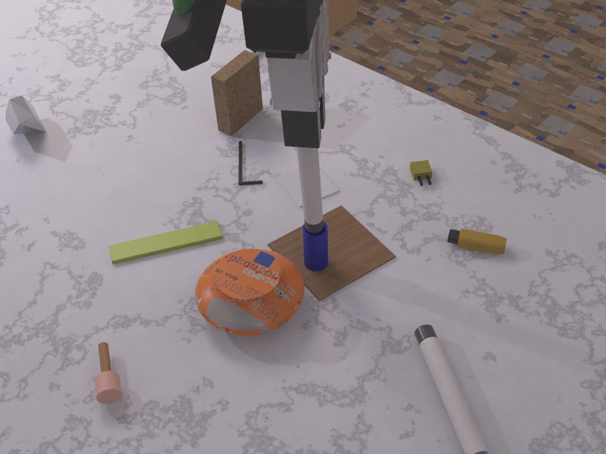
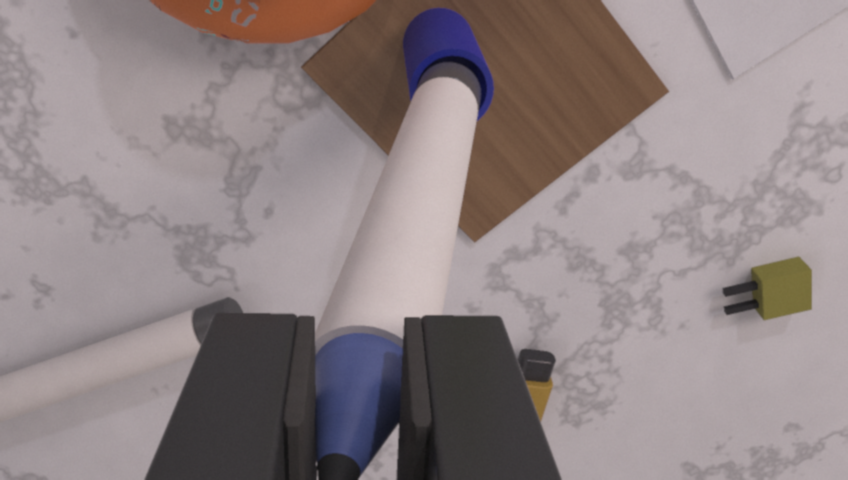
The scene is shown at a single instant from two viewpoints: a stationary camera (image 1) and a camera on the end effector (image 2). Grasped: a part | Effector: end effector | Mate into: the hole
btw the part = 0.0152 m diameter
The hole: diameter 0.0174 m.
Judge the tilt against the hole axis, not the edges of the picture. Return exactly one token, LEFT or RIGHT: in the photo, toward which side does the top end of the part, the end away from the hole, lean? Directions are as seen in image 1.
LEFT
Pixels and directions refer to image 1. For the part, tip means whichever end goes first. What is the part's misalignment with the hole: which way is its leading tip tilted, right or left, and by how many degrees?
Right, 2 degrees
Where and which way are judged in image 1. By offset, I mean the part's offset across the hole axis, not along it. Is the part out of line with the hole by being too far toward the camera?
Yes
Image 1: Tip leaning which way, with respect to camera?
Away from the camera.
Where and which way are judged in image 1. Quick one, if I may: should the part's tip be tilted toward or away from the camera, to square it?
Toward
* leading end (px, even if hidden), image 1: (314, 225)
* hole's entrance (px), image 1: (315, 227)
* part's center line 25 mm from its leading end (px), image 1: (312, 208)
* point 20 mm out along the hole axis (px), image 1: (314, 210)
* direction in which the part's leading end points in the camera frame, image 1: [0.06, 0.55, 0.83]
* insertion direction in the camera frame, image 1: [0.03, 0.69, 0.72]
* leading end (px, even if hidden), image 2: (449, 92)
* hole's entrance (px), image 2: (451, 90)
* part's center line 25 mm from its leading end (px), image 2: (438, 128)
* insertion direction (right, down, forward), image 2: [-0.06, -0.48, 0.88]
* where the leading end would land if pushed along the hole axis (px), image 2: (448, 88)
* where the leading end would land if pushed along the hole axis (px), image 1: (314, 228)
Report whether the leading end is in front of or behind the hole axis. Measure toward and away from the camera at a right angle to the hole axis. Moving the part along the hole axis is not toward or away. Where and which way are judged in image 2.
in front
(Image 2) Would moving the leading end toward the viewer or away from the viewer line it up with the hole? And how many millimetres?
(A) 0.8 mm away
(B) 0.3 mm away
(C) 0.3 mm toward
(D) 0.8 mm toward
A
